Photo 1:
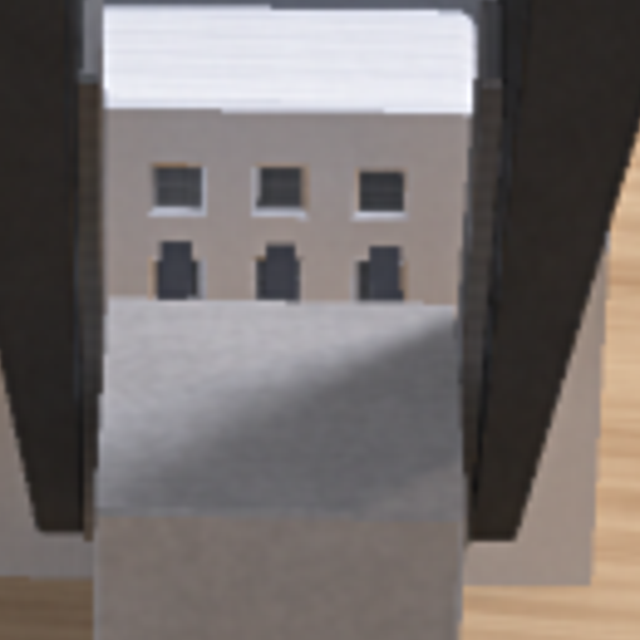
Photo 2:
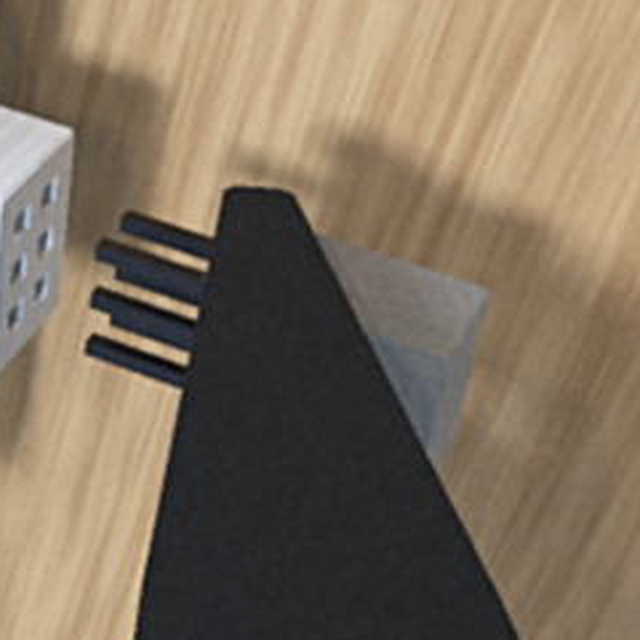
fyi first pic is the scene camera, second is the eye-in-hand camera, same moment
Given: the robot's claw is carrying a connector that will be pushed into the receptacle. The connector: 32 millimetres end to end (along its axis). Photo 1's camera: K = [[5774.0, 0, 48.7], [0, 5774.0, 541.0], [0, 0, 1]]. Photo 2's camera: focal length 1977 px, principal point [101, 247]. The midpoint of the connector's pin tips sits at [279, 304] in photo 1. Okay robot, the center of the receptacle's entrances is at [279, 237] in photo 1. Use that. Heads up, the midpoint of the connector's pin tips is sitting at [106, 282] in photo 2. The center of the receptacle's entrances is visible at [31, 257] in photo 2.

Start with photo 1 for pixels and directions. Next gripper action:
It's lined up and straight, so slide it straight in.
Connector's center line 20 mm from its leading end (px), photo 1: [278, 497]
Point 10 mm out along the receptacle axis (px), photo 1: [279, 326]
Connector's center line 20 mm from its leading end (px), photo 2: [319, 356]
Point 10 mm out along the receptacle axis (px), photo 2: [134, 292]
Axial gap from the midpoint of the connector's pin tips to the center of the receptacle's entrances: 7.2 mm
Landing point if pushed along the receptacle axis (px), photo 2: [32, 256]
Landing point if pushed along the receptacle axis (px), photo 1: [279, 240]
